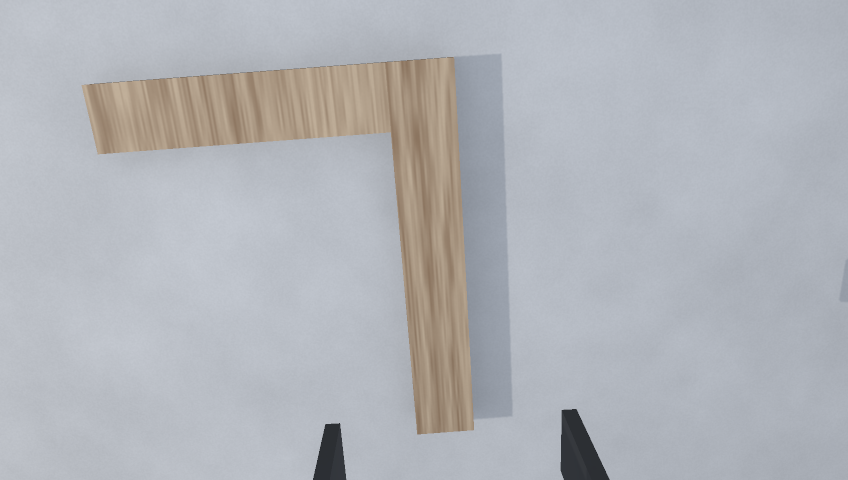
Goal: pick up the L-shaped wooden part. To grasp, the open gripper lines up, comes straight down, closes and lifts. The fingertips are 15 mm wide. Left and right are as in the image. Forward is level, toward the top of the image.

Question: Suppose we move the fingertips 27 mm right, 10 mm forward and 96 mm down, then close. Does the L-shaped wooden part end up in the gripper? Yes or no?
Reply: No
